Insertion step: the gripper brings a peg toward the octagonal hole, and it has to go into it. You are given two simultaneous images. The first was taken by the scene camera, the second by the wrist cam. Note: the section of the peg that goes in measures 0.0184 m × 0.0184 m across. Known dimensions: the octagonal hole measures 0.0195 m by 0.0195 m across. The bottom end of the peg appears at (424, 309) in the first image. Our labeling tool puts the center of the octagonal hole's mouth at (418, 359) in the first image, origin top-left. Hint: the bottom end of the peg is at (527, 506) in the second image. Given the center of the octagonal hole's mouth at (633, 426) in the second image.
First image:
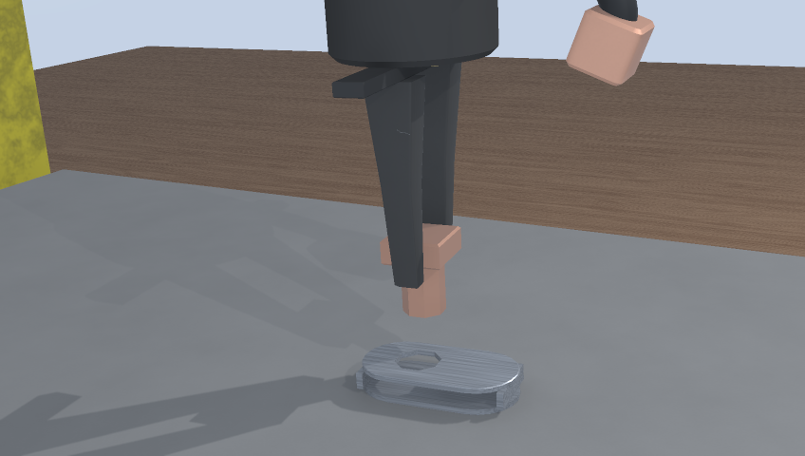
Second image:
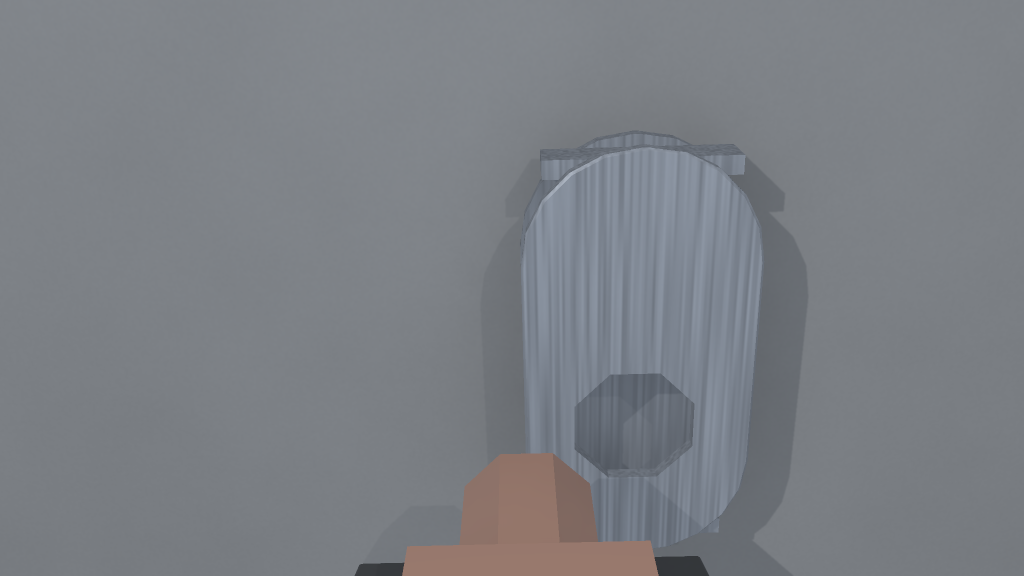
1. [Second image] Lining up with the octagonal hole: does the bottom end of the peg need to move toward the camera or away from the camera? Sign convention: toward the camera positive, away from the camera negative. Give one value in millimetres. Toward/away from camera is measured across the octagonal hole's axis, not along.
1.0
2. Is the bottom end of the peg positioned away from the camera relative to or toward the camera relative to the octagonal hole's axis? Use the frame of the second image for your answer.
Away
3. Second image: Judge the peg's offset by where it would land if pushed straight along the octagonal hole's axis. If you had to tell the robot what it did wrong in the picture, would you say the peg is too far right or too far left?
I'd say it's too far left.
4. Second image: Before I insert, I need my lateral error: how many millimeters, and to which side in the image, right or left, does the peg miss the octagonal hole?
18.1 mm, left
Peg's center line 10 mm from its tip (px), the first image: (423, 289)
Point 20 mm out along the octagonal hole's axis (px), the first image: (415, 318)
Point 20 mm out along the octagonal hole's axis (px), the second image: (652, 499)
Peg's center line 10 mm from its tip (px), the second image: (528, 550)
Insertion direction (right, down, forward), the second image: [0.00, -0.37, 0.93]
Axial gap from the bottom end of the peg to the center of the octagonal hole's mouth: 16.8 mm
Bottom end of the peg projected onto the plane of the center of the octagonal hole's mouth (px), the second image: (526, 445)
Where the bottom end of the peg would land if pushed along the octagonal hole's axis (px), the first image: (426, 342)
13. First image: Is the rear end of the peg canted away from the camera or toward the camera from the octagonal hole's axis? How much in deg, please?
0 degrees
